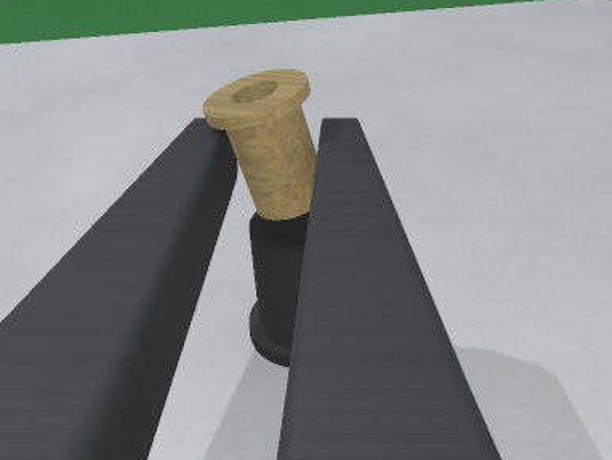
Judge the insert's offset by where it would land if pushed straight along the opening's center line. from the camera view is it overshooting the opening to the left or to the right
to the left
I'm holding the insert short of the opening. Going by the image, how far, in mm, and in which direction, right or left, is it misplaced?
1 mm, left
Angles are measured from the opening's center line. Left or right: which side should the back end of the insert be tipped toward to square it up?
Right
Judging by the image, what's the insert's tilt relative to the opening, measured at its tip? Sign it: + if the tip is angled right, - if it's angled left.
13°
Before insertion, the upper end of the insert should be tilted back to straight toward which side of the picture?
Right
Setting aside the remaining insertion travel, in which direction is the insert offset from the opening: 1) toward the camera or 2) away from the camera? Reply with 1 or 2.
2
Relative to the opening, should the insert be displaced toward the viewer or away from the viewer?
Toward the viewer
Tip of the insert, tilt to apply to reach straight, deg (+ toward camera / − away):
-3°
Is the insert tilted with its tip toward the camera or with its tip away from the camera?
It's tilted 3° with its tip toward the camera.
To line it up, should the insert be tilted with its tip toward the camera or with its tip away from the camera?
Tilt it 3° with its tip away from the camera.
